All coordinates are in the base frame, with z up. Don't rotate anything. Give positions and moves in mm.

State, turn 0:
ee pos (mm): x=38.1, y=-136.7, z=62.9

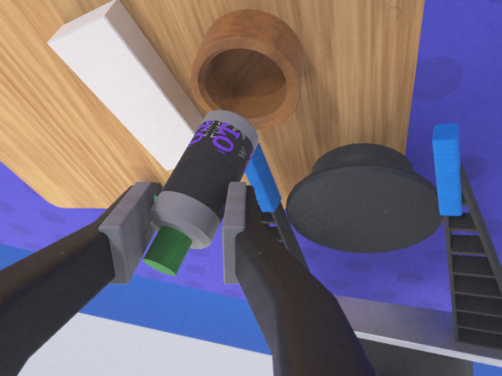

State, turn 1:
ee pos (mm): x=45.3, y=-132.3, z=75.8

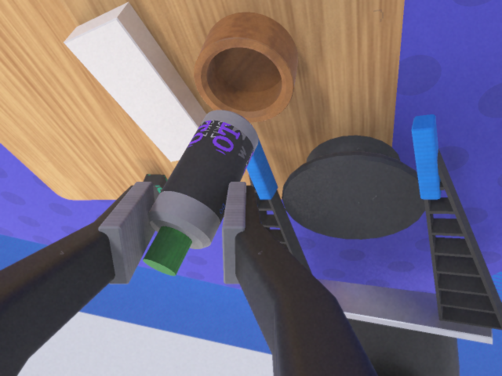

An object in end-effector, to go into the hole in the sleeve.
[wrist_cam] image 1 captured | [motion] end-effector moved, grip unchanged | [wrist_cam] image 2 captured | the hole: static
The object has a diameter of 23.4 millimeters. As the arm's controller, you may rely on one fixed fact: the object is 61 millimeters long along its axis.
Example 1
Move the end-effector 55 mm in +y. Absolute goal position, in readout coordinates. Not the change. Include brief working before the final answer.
Now at x=45.3, y=-132.3, z=75.8
Move by x=0.0, y=55.0, z=0.0
x: 45.3 + 0.0 = 45.3
y: -132.3 + 55.0 = -77.3
z: 75.8 + 0.0 = 75.8
=> x=45.3, y=-77.3, z=75.8
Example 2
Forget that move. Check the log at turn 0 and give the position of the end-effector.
x=38.1, y=-136.7, z=62.9
